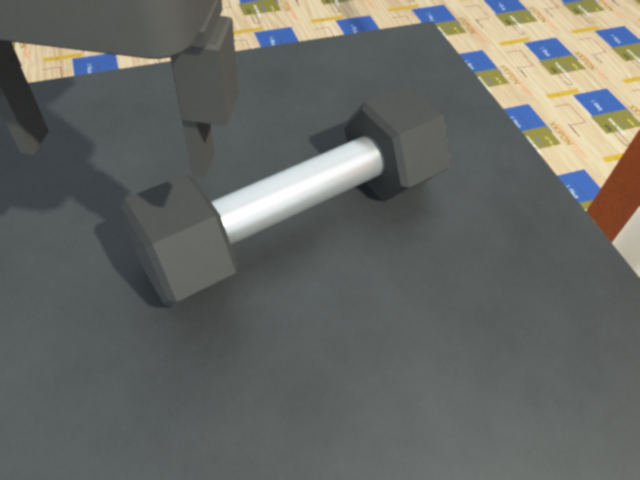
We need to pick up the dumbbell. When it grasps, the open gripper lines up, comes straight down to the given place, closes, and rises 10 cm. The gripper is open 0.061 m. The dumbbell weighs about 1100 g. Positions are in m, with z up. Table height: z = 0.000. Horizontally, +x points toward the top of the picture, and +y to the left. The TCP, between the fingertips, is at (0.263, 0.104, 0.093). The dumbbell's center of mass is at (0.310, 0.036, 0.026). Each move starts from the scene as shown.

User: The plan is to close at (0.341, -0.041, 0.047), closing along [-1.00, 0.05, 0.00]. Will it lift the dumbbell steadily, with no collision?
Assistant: No

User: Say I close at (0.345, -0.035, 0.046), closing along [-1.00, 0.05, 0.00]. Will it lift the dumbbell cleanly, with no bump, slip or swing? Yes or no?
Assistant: No

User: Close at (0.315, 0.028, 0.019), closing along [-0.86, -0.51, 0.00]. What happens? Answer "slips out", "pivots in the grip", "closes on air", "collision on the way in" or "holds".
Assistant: holds

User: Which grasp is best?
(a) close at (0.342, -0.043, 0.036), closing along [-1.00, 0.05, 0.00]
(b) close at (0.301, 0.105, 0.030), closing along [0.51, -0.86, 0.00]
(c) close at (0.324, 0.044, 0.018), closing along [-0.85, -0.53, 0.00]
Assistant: (c)

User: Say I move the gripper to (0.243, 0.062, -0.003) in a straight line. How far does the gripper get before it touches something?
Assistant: About 0.068 m

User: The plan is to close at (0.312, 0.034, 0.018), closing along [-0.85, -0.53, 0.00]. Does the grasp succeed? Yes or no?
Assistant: Yes
